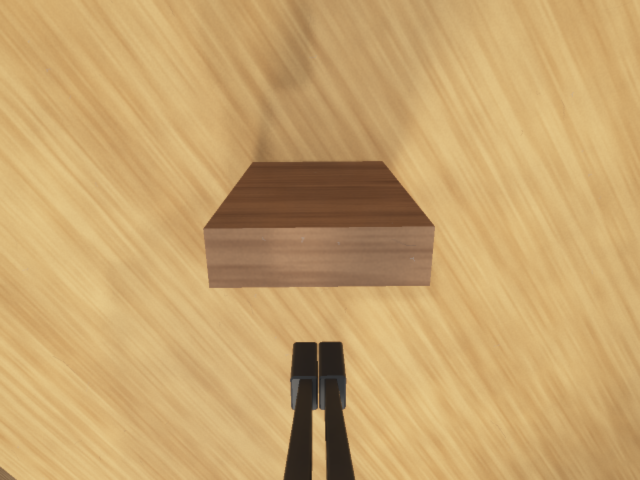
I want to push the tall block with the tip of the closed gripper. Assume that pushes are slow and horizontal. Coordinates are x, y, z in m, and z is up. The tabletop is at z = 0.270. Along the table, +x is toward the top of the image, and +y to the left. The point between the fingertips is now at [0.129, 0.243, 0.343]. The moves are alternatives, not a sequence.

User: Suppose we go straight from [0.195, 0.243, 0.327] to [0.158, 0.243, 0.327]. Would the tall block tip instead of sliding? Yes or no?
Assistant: Yes

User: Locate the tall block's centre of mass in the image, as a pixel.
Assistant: [318, 208]

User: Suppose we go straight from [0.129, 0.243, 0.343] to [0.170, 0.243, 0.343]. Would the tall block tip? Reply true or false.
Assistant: true

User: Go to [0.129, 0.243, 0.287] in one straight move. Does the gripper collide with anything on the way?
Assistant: No

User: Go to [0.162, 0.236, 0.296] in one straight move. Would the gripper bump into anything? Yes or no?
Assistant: Yes
